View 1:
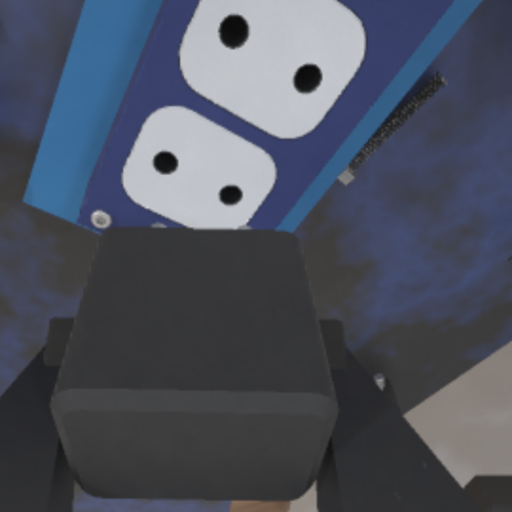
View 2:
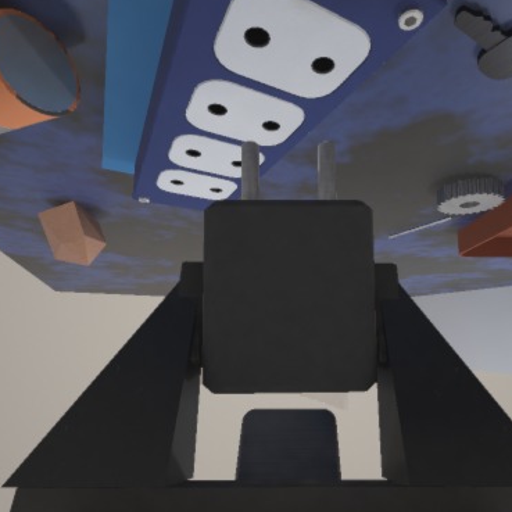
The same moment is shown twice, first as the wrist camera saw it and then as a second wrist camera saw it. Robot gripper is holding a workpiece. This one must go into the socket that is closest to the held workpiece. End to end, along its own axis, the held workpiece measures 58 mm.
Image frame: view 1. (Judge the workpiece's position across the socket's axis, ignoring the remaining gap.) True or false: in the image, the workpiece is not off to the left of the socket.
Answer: True
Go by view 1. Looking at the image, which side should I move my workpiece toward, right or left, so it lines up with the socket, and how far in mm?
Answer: Left, 0.6 mm
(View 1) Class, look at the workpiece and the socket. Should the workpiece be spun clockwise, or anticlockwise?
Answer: clockwise
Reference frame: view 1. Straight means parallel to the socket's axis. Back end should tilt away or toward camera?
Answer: away
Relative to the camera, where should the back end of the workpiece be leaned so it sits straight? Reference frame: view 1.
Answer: Away from the camera
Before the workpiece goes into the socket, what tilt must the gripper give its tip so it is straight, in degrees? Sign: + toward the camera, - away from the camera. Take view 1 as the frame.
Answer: +3°
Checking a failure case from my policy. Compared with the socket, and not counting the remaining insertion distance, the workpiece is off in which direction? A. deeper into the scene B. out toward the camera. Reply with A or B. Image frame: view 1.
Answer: B
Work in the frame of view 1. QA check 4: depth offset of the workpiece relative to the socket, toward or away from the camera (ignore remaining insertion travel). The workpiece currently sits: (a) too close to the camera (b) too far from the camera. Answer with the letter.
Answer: a
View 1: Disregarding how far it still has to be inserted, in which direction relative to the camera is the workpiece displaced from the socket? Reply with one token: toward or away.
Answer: toward
